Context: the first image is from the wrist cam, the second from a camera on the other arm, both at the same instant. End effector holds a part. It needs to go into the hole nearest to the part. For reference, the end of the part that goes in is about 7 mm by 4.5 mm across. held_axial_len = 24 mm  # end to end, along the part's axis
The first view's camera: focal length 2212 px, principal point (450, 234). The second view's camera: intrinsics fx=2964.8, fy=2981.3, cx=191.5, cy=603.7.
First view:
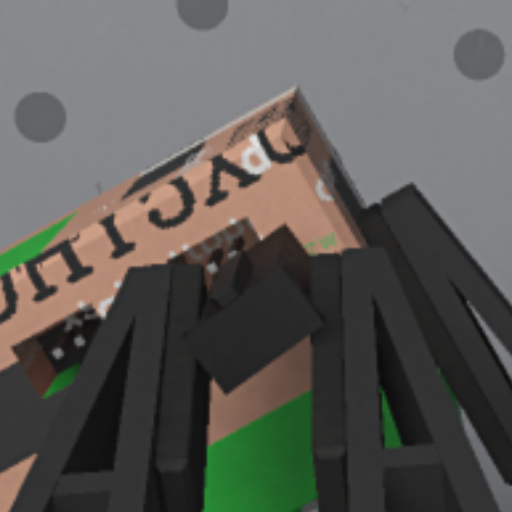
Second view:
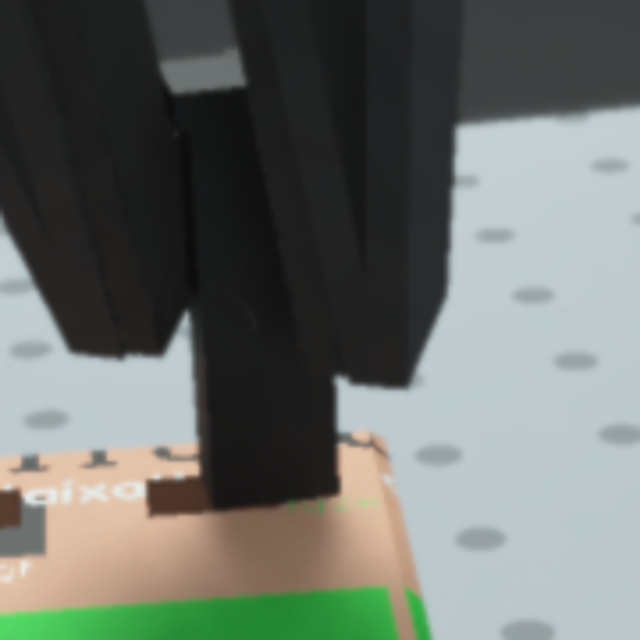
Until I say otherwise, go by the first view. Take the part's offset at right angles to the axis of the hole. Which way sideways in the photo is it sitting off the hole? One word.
right

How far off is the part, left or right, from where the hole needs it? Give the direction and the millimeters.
3.6 mm right

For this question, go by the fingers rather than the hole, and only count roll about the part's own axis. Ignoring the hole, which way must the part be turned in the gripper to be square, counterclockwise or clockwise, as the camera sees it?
It must be turned clockwise in the gripper.

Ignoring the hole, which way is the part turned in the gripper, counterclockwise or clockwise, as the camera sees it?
It's turned counterclockwise in the gripper.

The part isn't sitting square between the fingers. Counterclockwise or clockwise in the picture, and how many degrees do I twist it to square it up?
Clockwise, 32°

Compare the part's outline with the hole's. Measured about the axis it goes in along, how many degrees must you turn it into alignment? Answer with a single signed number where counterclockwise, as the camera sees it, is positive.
-7 degrees
